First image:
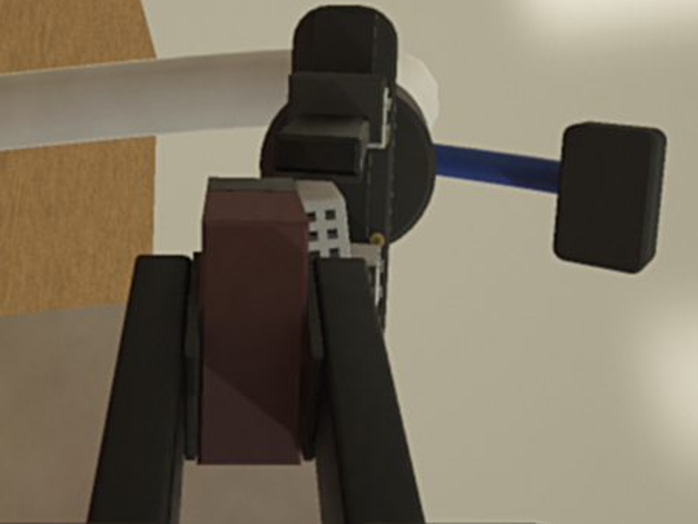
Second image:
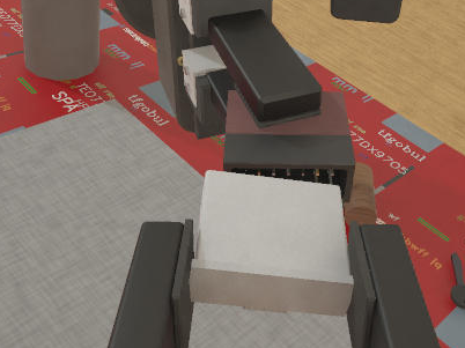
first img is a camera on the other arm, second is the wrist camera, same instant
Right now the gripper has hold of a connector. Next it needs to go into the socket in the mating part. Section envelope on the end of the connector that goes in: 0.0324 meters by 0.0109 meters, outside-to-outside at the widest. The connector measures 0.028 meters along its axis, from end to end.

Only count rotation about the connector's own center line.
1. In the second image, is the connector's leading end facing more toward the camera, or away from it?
away
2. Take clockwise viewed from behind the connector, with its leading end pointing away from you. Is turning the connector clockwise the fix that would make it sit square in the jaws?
no
